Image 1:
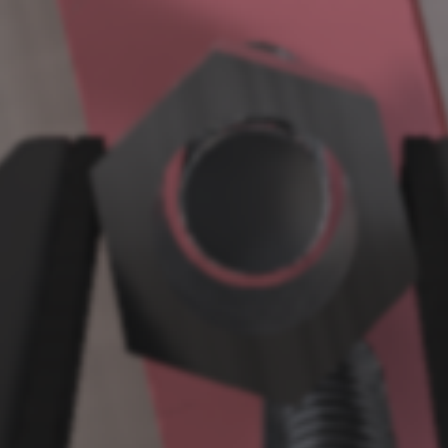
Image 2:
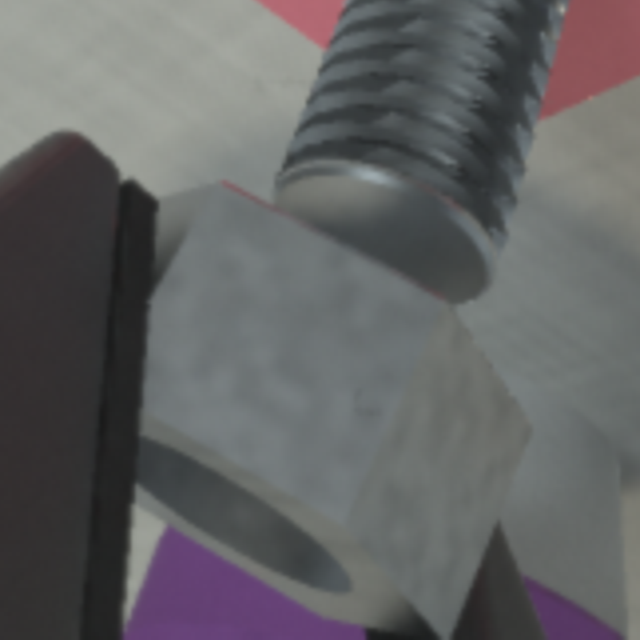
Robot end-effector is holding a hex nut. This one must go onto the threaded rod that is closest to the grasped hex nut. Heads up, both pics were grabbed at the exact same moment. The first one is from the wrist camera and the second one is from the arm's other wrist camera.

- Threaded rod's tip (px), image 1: (253, 202)
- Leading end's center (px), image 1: (254, 189)
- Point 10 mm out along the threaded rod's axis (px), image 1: (251, 280)
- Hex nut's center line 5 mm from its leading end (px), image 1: (254, 208)
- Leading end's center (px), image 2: (322, 307)
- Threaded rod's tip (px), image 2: (378, 243)
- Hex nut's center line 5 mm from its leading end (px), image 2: (264, 423)
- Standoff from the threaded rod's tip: 2.7 mm
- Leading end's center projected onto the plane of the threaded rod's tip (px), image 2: (343, 248)
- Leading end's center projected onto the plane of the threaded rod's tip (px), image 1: (254, 172)
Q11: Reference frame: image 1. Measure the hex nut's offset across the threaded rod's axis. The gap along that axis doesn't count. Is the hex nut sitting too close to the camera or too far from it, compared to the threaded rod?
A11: Too close
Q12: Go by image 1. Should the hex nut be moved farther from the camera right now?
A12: Yes
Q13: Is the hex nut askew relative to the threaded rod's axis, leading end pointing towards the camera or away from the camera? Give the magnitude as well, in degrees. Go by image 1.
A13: Away, 11 degrees
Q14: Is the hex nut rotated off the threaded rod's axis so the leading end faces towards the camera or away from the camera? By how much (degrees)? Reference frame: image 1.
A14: Away, 11 degrees
